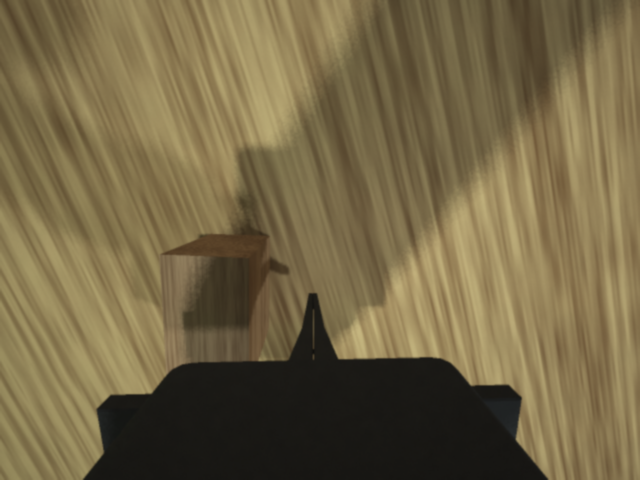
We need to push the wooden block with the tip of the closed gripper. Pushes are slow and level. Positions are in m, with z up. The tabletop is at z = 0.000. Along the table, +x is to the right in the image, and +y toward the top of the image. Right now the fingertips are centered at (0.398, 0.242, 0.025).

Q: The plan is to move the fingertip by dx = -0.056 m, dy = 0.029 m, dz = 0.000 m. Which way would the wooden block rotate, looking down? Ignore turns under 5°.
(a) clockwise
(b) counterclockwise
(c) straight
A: b
